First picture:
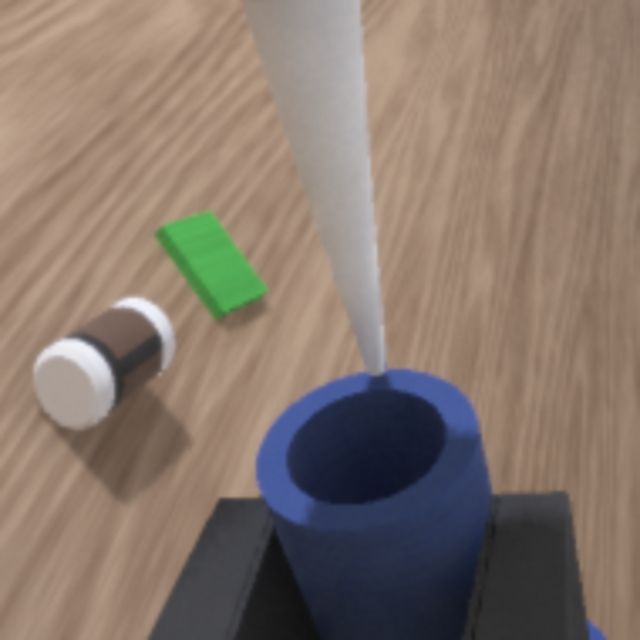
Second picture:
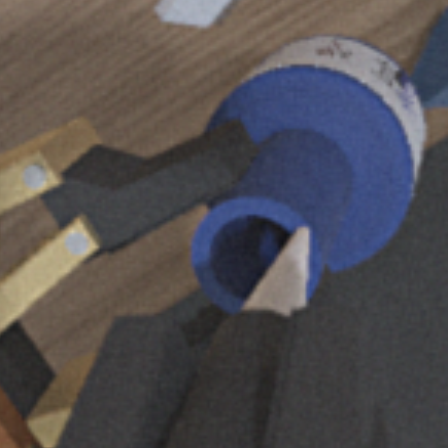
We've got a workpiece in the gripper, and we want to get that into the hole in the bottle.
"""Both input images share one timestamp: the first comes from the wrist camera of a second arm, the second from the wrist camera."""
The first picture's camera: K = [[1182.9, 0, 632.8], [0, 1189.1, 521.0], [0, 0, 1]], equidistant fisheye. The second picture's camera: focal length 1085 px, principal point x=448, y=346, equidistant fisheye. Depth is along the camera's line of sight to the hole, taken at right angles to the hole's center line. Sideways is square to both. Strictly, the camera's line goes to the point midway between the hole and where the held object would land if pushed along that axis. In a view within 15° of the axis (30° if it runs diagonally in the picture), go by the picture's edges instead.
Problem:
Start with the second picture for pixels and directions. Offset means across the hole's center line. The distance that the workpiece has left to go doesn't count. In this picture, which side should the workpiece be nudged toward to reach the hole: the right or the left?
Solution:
It should be nudged toward the left.
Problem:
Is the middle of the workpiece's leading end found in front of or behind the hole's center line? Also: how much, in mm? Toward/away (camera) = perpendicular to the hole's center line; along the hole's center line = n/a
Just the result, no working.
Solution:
9.3 mm in front
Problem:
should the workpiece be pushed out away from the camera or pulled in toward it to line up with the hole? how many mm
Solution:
pushed out away from the camera, 9.3 mm
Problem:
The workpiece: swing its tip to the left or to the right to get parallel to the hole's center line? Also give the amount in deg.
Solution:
2° right
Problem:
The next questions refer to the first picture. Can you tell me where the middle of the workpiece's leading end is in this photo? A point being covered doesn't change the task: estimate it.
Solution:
x=377, y=369
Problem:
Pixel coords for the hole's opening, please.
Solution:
x=365, y=444
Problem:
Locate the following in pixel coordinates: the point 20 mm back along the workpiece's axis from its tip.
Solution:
x=343, y=210
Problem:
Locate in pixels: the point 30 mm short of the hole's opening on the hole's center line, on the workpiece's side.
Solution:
x=294, y=195
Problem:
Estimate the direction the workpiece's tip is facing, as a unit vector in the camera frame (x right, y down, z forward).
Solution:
[0.04, 0.70, 0.71]
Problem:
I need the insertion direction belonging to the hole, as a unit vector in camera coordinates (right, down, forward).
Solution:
[0.06, 0.67, 0.74]
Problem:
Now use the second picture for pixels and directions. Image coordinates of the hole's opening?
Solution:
x=255, y=260
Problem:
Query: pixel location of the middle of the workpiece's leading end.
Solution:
x=303, y=232
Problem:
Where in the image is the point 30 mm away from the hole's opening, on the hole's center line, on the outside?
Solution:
x=215, y=333
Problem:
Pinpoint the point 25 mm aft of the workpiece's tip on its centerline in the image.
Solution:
x=282, y=290
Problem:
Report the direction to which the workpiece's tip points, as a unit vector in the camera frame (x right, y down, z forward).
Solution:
[0.00, -0.45, 0.89]
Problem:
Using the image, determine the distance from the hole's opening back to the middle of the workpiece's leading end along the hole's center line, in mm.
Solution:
1.0
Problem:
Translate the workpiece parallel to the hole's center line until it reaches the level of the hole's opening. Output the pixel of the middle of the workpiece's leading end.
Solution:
x=304, y=230
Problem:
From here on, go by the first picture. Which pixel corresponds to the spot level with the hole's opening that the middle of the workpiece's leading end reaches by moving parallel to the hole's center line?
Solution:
x=379, y=376
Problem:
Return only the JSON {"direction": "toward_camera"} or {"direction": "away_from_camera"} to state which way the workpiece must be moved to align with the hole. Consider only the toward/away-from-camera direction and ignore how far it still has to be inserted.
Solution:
{"direction": "toward_camera"}
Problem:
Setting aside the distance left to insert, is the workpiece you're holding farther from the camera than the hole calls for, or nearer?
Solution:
Farther
